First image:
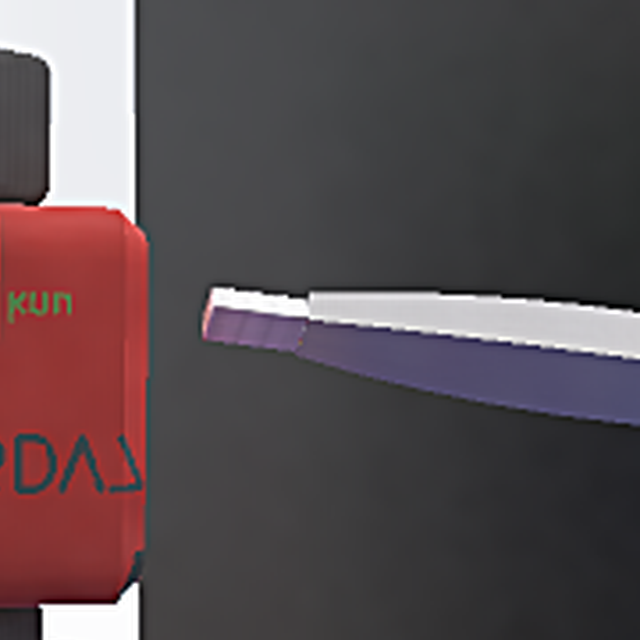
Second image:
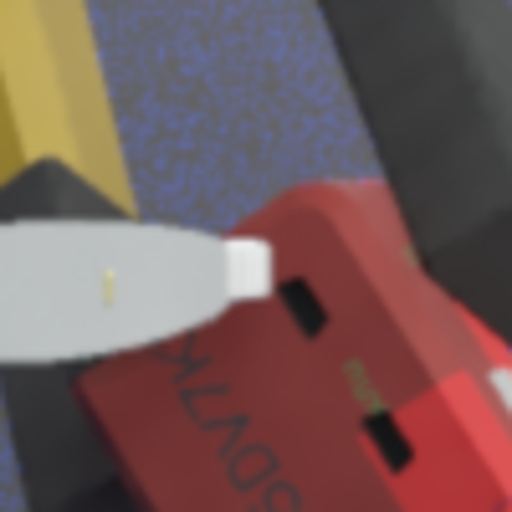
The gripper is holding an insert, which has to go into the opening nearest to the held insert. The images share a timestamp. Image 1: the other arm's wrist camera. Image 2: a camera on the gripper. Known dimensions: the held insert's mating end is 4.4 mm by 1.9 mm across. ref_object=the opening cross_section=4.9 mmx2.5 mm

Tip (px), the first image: [208, 312]
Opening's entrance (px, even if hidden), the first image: [132, 310]
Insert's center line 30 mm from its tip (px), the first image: [621, 367]
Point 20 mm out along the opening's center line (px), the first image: [405, 313]
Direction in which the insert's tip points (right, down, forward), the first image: [-0.98, -0.14, -0.15]
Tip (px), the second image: [257, 269]
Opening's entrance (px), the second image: [303, 305]
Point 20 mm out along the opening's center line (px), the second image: [209, 319]
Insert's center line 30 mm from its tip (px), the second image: [41, 290]
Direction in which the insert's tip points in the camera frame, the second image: [0.55, -0.03, 0.83]
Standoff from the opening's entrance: 4.8 mm
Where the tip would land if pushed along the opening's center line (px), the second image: [279, 267]
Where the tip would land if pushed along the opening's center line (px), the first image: [140, 311]

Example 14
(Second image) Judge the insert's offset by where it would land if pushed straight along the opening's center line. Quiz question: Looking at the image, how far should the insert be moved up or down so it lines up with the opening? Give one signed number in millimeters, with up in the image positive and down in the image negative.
-3.0 mm

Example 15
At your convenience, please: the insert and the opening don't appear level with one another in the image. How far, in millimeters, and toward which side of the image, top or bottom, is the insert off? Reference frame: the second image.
Toward the top, 3.0 mm

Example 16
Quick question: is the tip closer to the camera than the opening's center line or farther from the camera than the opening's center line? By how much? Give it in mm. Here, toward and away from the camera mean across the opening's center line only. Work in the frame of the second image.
Farther, 1.5 mm

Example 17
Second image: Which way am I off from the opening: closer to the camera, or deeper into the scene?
Deeper into the scene.

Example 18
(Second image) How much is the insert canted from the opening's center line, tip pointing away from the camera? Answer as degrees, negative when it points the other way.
-8

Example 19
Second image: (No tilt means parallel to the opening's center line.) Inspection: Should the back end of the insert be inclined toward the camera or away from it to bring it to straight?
The back end should be inclined 8° toward the camera.

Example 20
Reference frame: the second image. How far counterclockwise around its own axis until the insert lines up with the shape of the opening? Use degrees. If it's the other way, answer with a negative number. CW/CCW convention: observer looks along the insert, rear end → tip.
34

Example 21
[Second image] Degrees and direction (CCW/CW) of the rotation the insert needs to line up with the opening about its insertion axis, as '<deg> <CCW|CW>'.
34 CCW

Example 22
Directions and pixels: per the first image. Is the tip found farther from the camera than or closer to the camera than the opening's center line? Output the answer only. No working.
Closer

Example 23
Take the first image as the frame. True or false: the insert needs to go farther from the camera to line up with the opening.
True
